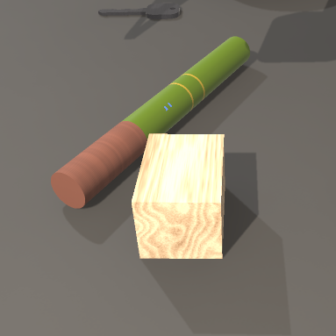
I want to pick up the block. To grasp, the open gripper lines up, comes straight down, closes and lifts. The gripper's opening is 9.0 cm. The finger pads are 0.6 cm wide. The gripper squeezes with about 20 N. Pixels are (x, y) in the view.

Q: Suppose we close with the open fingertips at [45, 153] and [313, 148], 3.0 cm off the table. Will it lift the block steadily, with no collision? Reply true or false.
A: false
